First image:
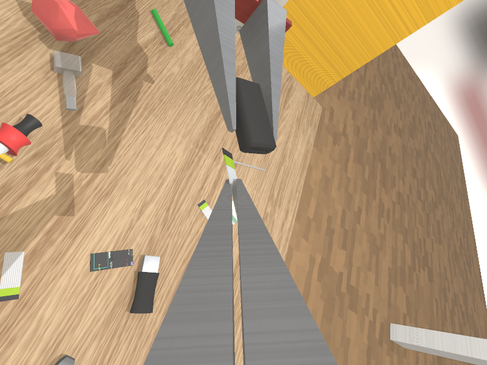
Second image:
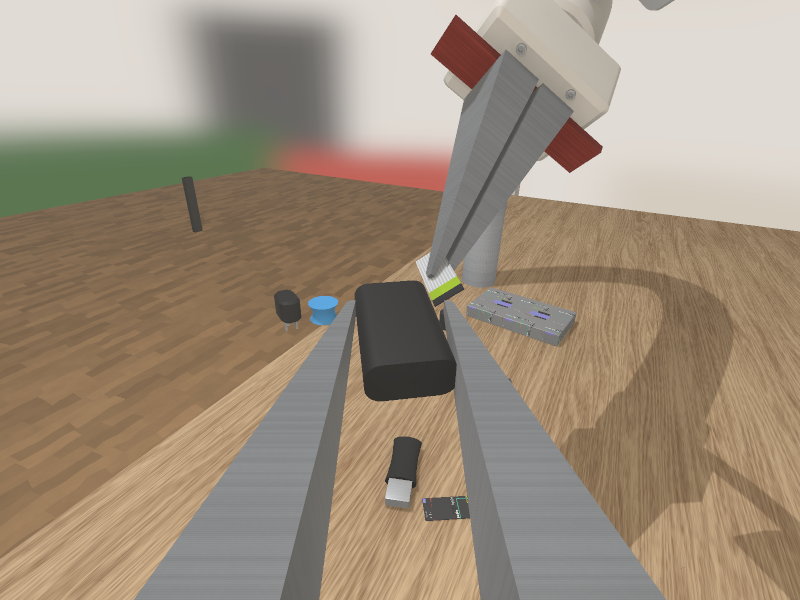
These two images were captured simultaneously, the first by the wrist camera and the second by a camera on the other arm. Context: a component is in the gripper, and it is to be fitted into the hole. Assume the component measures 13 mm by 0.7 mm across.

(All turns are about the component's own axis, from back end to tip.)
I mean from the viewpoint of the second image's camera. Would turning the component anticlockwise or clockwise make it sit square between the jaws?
Anticlockwise
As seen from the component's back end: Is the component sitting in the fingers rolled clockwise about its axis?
No
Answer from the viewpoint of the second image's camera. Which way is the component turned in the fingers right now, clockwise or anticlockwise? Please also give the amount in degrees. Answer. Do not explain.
22° clockwise
